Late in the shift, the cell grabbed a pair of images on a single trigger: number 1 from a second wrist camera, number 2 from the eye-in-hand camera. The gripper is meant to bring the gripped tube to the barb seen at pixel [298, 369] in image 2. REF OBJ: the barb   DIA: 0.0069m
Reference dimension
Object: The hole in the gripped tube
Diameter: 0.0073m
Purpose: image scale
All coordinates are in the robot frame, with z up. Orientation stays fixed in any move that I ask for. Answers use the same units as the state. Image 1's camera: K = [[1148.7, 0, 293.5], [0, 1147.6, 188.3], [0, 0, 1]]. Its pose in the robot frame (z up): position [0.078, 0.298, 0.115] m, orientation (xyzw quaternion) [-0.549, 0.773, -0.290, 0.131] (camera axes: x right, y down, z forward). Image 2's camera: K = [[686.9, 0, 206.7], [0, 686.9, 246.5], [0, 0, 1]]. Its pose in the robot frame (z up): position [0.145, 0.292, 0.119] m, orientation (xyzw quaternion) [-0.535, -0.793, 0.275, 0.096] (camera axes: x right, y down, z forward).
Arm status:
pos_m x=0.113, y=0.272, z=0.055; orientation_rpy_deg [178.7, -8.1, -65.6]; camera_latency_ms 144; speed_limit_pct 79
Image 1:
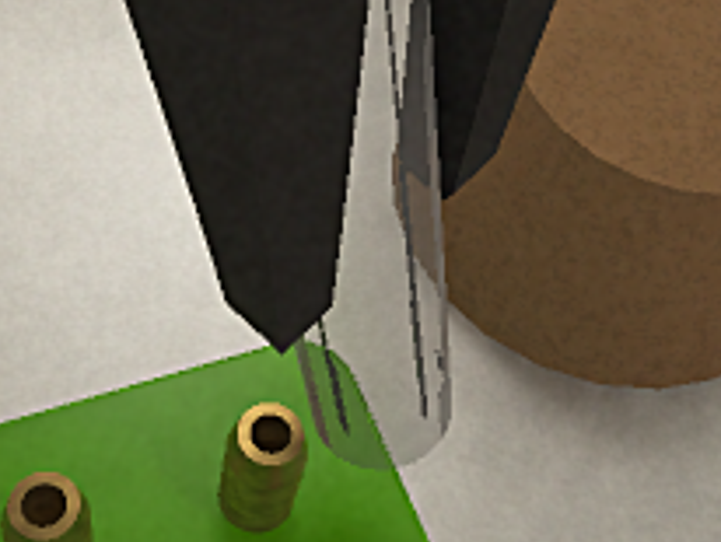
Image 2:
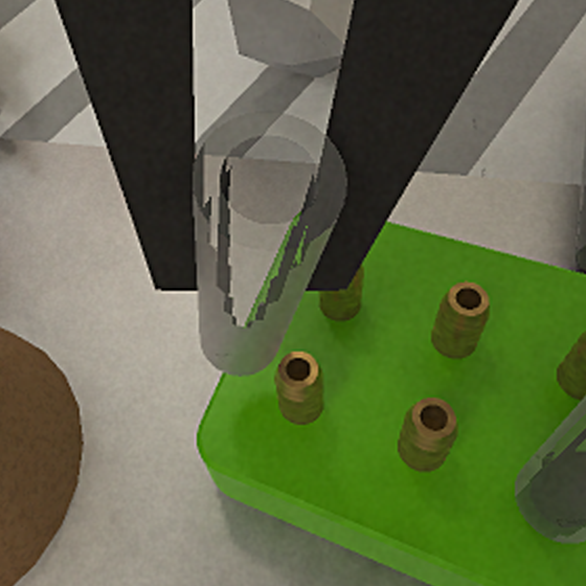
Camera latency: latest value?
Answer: 144 ms
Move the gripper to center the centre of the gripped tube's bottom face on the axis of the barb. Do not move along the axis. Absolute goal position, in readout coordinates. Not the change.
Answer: x=0.114, y=0.281, z=0.055
